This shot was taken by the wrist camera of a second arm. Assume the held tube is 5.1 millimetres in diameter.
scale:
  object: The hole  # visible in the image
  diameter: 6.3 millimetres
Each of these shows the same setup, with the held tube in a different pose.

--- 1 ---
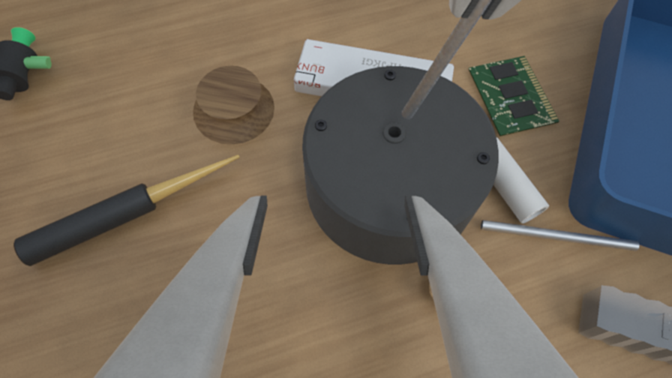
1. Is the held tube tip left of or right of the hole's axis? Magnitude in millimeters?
3.6 mm right
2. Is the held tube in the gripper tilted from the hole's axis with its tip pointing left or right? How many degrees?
12 degrees left
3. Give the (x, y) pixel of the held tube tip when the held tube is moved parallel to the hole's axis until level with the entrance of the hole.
(401, 137)

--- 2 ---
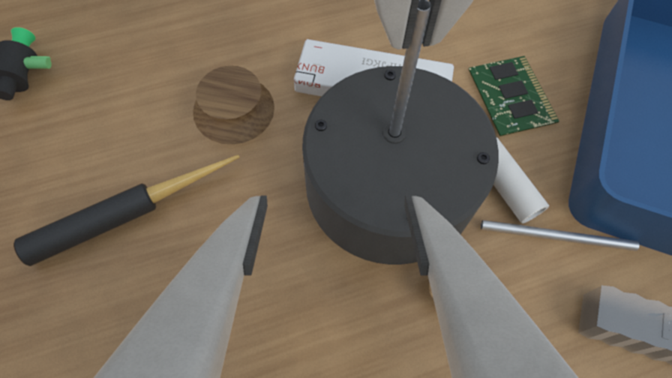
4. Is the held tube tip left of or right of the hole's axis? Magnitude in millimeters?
0.0 mm
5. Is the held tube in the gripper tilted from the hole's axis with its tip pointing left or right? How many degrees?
0 degrees
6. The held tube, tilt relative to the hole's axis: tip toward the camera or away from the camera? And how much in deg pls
0 degrees
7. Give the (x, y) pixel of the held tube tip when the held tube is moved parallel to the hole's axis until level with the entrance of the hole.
(394, 132)

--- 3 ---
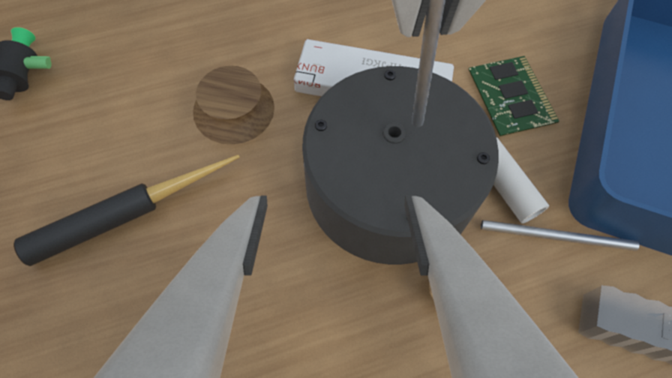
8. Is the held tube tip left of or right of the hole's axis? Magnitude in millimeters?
8.7 mm right
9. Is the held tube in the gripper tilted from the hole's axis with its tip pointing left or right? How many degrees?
4 degrees right
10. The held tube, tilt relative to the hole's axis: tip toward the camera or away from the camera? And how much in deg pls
5 degrees away
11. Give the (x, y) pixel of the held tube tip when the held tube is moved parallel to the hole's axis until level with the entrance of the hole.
(412, 140)

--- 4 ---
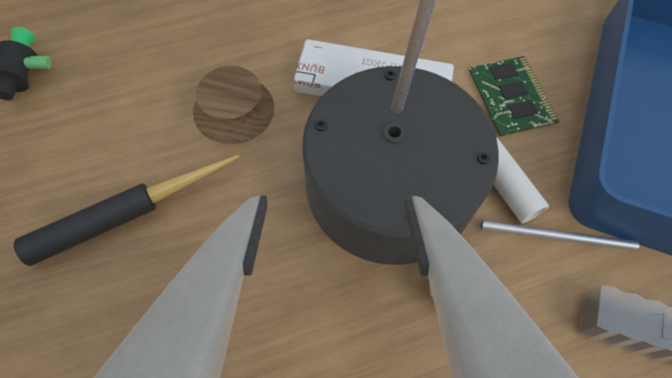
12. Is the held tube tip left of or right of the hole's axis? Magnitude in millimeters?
1.3 mm left
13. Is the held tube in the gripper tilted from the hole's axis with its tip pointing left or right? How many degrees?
2 degrees left
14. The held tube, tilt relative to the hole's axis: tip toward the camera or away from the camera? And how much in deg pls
5 degrees toward
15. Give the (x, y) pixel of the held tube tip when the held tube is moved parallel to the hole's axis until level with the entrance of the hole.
(391, 132)
